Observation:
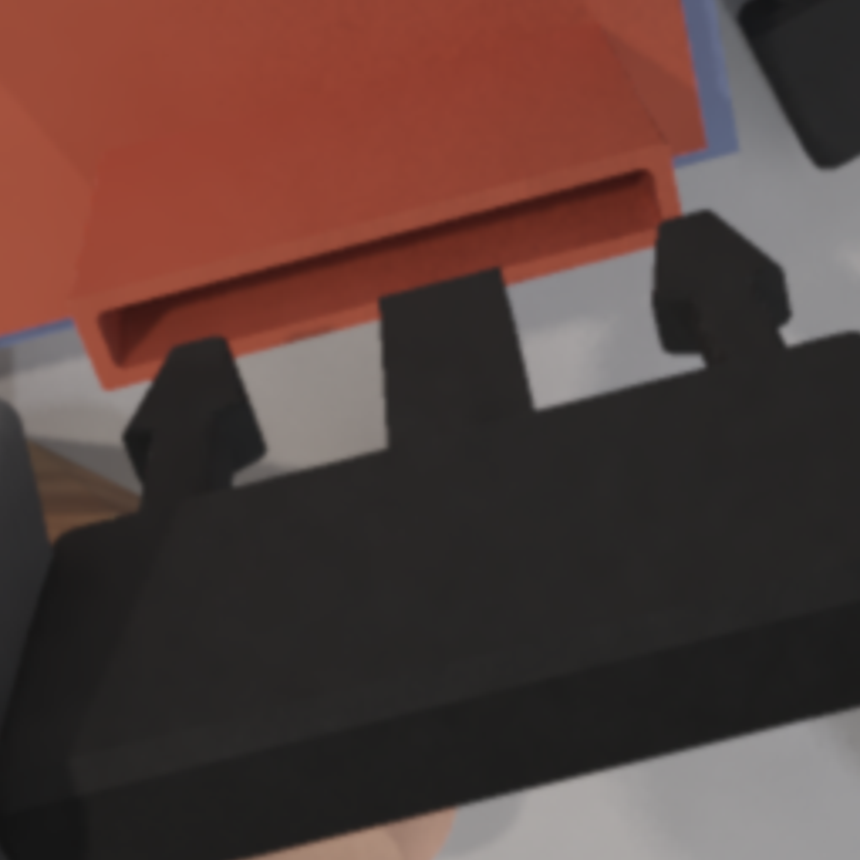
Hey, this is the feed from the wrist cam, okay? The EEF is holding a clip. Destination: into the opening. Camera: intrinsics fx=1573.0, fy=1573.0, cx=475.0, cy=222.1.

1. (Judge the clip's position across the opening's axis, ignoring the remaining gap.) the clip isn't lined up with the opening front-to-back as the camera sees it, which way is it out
forward, toward the camera

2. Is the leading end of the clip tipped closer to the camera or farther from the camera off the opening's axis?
Farther

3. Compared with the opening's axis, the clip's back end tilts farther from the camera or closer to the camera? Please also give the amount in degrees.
2.6° closer

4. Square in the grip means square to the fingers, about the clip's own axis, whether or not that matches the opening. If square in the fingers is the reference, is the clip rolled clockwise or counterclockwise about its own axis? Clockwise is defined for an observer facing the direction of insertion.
Counterclockwise

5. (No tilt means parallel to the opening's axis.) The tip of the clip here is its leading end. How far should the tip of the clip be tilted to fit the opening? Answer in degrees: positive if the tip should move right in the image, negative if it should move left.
-1.8°

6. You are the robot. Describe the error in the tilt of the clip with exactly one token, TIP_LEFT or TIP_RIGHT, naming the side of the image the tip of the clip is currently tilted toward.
TIP_RIGHT
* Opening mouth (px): [381, 269]
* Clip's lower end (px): [447, 307]
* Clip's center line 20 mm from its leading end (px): [474, 498]
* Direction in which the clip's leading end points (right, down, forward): [-0.08, -0.41, 0.91]
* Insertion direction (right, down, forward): [-0.12, -0.45, 0.89]
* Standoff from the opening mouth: 10.4 mm
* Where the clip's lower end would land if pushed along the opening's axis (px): [430, 229]
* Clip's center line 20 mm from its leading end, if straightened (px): [490, 511]
